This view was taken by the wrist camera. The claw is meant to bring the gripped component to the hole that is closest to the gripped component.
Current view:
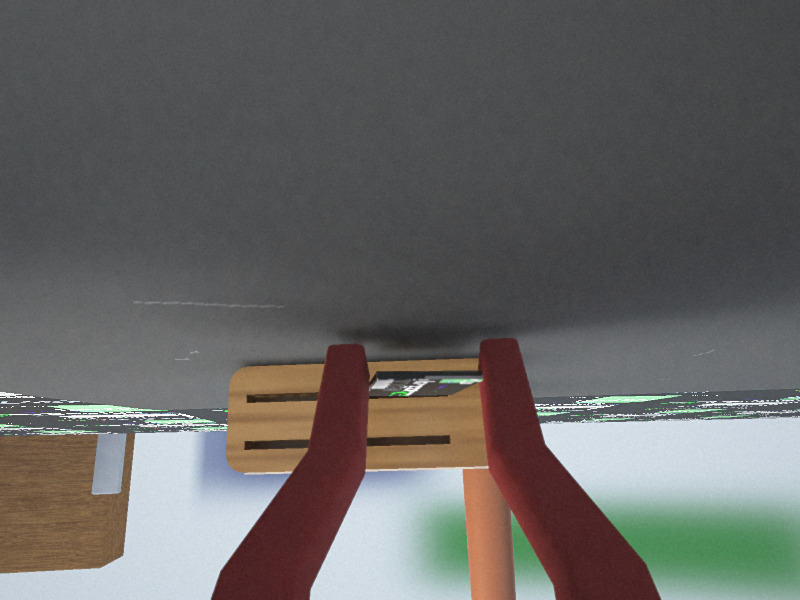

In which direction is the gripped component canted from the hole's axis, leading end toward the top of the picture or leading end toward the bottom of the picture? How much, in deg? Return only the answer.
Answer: Down, 1°

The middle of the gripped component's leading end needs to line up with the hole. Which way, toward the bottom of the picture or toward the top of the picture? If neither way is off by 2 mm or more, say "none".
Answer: none

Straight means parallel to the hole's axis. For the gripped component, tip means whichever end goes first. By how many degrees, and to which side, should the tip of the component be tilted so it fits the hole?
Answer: 11° to the right
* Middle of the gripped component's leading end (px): [408, 391]
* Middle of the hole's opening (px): [406, 393]
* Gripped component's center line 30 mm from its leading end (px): [429, 376]
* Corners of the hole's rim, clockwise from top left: [364, 390], [447, 387], [448, 396], [364, 399]
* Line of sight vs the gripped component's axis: 11°
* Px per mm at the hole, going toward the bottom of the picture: 3.5

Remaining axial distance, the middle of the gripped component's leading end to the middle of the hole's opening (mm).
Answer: Hard to tell from nearly end-on: roughly 6 to 23 mm. A side view would help.
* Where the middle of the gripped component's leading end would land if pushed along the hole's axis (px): [410, 394]
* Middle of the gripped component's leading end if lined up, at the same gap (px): [404, 390]
